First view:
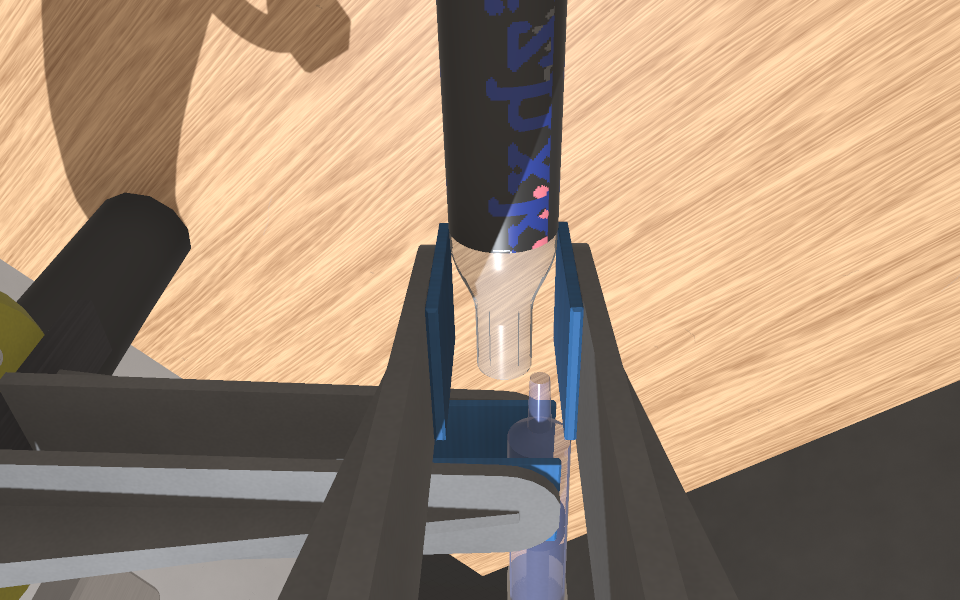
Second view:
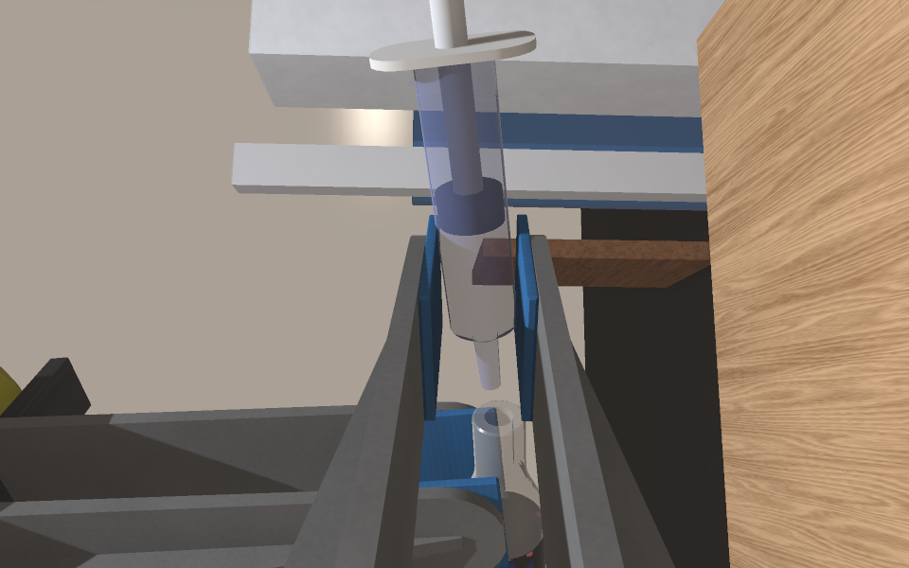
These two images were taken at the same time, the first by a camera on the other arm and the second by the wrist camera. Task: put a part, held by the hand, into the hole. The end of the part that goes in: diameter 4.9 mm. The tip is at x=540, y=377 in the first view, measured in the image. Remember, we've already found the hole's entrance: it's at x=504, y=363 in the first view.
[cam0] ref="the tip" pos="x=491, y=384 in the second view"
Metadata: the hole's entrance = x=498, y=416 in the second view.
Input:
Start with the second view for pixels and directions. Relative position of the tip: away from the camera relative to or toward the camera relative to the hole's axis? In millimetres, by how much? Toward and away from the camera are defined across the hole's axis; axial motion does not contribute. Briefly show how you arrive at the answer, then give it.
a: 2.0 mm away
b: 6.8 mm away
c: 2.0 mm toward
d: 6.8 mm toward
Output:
The second view: tip at x=491, y=384, hole at x=498, y=416
The first view: tip at x=540, y=377, hole at x=504, y=363
Let g be the gap along the axis, d the offset away from the second view's camera, and s the offset to the right in the second view
s ≈ -1.3 mm
In the second view it looks 6.4 mm out along the axis: 0.76 g + 0.65 d = 6.4
In the first view it looks 6.8 mm across the axis (right is positive): 1.0 d = 6.8
Solving: g = 2.6 mm, d = 6.8 mm
Answer: b

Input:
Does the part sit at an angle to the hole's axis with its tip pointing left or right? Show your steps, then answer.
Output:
Tip at x=491, y=384
50 mm back along its center line: x=463, y=144
If it were straight, that would be at x=481, y=143
The difference has a component of 18.0 px left
At about 6.06 px/mm, that's 18.0 / 6.06 = 3.0 mm
Its back end leans asin(3.0 / 50) = 3° that way, so its tip points right
Answer: Right

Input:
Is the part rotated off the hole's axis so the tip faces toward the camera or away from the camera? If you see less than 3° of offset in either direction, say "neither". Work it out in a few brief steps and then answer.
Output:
If it were straight, the part would be seen about 52° from end-on
It's seen about 52° from end-on
Its back end leans 52 - 52 = 0°
Answer: neither

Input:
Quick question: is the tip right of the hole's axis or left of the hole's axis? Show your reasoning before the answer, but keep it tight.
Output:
Tip at x=491, y=384, hole at x=498, y=416
Gap along the axis ≈ 2.5 mm
Pushed straight in, it lands at x=491, y=394
Its miss has a component of 6.5 px left
Scale that way ≈ 5.05 px/mm
Offset = 6.5 / 5.05 = 1.3 mm
Answer: Left

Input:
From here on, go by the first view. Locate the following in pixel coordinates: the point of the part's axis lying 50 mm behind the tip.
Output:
x=537, y=554

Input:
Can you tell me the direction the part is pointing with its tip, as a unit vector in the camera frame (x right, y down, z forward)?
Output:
[-0.03, -0.86, -0.51]

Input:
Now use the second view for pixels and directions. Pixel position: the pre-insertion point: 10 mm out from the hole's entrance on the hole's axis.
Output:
x=497, y=375

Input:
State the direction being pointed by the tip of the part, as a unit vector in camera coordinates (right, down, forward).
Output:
[0.12, 0.86, 0.49]

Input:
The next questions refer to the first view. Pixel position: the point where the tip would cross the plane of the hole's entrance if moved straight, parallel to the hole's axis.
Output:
x=540, y=367
